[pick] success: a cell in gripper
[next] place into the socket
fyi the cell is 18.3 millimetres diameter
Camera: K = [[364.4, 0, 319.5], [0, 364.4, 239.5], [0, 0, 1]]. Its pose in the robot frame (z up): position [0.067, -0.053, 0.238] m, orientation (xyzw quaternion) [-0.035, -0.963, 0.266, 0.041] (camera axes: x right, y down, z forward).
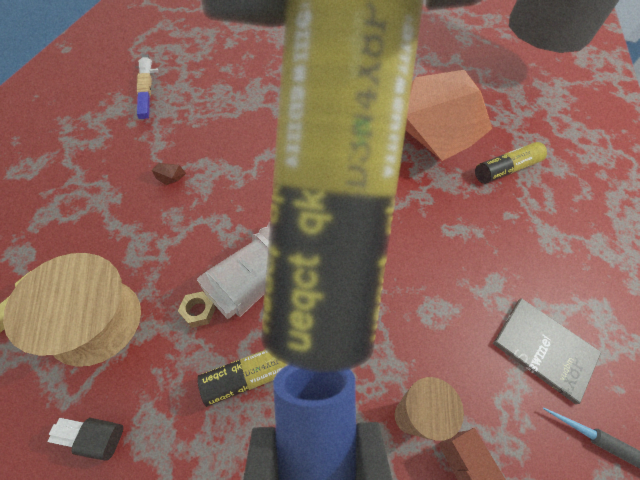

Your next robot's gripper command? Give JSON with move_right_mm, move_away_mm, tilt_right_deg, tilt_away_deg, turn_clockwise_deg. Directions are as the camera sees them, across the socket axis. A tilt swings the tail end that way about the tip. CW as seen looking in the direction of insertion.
{"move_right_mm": -0.9, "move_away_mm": 47.9, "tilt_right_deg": -7, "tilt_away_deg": 0, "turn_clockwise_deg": 0}
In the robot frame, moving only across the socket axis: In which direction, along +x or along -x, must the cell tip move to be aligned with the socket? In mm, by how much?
-x, 2.8 mm
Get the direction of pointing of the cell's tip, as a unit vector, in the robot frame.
[0.13, 0.72, -0.68]
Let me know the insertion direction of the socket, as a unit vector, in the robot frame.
[0.00, 0.74, -0.67]
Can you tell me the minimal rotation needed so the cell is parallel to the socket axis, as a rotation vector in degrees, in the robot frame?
[1, 5, 5]
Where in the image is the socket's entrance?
(314, 379)
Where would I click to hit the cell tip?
(317, 342)
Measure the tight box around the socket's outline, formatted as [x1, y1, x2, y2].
[284, 363, 344, 398]
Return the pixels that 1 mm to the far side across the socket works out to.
1.8
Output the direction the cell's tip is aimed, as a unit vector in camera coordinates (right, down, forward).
[-0.10, 0.97, 0.20]
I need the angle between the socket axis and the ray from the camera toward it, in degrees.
57°
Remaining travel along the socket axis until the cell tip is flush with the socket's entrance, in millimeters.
37.4 mm
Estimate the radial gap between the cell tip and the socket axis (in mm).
47.9 mm
